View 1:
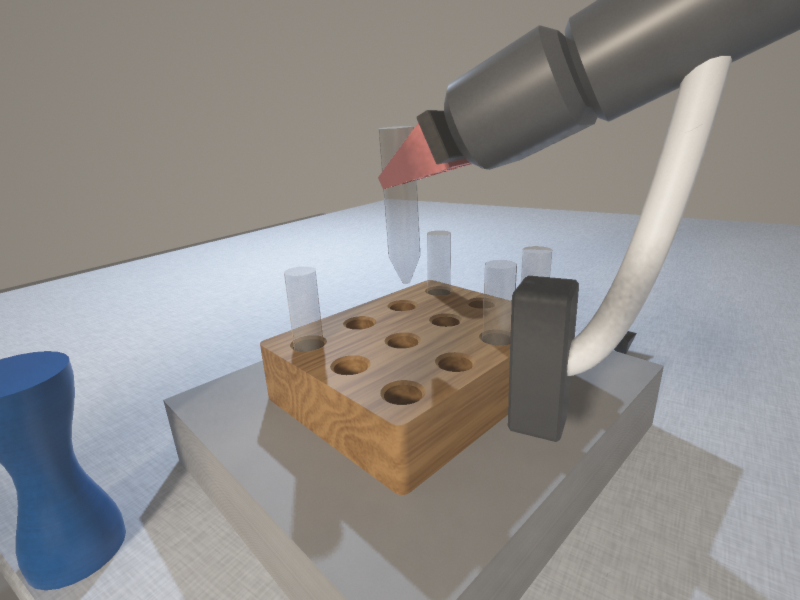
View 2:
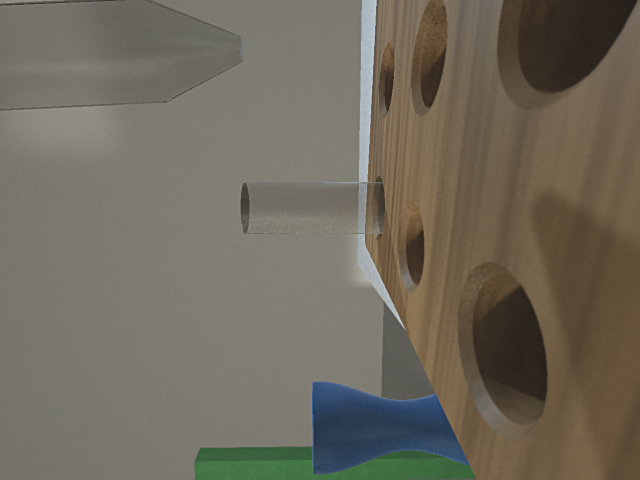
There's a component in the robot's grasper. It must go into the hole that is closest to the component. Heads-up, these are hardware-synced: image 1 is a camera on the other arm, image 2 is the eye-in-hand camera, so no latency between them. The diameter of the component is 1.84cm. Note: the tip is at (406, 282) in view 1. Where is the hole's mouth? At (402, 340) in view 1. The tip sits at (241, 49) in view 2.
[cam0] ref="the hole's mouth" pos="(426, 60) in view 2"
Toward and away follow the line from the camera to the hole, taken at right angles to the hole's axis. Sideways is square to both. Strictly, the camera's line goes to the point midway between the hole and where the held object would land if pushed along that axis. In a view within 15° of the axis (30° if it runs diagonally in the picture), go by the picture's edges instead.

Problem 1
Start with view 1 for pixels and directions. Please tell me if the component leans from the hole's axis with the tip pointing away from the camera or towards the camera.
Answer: away

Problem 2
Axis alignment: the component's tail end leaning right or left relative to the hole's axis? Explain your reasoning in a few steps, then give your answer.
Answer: Tip at (406, 282)
50 mm back along its center line: (400, 197)
If it were straight, that would be at (403, 196)
The difference has a component of 2.6 px left
At about 1.83 px/mm, that's 2.6 / 1.83 = 1.4 mm
Its tail end leans asin(1.4 / 50) = 2° that way, so its tip points right
Answer: left

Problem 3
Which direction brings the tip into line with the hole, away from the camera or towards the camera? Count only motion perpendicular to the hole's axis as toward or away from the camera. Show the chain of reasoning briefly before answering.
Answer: View 1: tip at (406, 282), hole at (402, 340)
View 2: tip at (241, 49), hole at (426, 60)
Let g be the gap along the axis, d the offset away from view 1's camera, and s the offset to the right in view 1
s ≈ 3.3 mm
In view 1 it looks 33.6 mm out along the axis: 0.9 g + 0.44 d = 33.6
In view 2 it looks -1.6 mm across the axis (down is positive): -0.58 d - 0.81 s = -1.6
Solving: g = 38.2 mm, d = -1.8 mm
Answer: away
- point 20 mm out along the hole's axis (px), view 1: (401, 310)
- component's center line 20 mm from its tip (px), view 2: (139, 53)
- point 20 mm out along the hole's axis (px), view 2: (331, 59)
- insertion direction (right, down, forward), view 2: [1.00, 0.00, 0.02]
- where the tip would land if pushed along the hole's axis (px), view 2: (432, 51)
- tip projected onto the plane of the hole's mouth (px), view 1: (408, 341)

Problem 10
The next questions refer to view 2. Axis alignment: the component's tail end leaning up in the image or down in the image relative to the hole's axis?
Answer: down

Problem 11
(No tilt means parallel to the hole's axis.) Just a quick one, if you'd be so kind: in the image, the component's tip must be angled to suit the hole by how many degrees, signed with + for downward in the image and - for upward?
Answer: +3°
